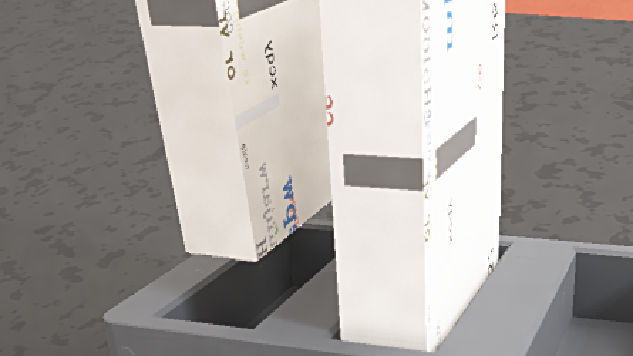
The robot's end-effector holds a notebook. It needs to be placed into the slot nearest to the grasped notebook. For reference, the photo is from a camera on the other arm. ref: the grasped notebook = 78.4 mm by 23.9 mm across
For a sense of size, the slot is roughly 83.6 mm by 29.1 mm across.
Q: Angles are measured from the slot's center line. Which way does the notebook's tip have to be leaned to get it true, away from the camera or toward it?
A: Toward
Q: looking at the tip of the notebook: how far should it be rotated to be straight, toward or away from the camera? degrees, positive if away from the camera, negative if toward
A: -3.6°
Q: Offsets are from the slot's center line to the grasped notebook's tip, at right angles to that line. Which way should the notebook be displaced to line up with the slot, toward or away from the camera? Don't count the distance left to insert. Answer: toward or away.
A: toward
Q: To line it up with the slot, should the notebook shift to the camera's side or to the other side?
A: the camera's side
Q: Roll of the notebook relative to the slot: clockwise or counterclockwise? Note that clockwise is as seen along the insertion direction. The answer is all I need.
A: clockwise
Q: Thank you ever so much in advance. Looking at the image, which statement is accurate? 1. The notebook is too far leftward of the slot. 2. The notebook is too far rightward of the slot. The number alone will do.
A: 2
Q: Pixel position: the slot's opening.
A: [271, 267]
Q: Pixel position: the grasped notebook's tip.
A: [286, 209]
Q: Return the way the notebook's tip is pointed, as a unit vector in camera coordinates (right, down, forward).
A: [0.06, 0.85, 0.53]
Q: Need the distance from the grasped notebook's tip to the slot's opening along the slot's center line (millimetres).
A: 13.5
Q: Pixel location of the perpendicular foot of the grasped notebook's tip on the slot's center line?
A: [267, 226]
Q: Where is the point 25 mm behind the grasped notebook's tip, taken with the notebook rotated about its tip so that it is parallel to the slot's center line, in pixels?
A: [279, 131]
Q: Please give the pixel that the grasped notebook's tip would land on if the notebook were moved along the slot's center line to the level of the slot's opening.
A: [290, 249]
